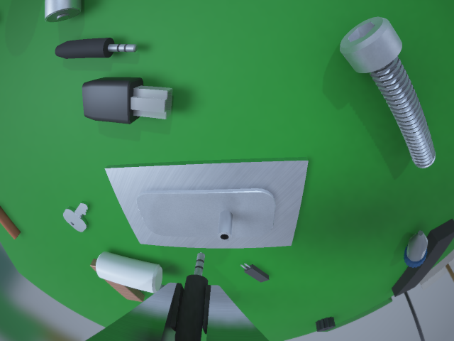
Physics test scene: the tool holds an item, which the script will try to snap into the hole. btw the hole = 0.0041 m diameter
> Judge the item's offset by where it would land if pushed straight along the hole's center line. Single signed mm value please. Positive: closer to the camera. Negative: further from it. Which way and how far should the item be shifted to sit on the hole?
3.3
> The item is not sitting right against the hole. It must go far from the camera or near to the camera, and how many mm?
Near to the camera, by 3.3 mm.
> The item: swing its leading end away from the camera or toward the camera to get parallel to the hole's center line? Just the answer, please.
toward
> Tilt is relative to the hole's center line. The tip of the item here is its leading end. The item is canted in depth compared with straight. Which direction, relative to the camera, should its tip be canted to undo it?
Toward the camera
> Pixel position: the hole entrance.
(224, 236)
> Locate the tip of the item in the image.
(201, 254)
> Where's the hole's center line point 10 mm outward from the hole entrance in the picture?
(223, 253)
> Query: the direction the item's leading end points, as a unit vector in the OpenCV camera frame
[0.05, -0.49, 0.87]
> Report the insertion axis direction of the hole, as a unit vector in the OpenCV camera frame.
[0.05, -0.52, 0.85]
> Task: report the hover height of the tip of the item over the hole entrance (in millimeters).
9.6 mm
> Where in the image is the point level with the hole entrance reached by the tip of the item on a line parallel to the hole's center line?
(204, 238)
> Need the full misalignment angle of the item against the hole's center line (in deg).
2 degrees
